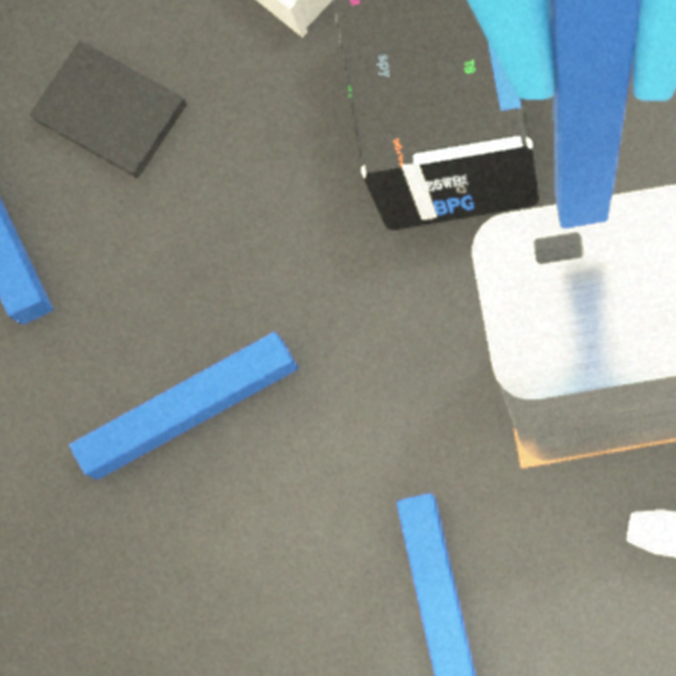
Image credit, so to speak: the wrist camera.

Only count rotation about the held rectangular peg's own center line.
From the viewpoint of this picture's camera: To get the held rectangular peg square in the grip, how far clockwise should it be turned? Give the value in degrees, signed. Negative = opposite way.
10
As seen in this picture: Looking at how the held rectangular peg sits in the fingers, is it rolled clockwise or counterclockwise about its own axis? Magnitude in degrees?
Counterclockwise, 10°
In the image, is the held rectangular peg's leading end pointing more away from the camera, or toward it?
Away
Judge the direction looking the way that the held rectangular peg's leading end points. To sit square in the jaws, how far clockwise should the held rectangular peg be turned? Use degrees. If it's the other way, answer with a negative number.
10
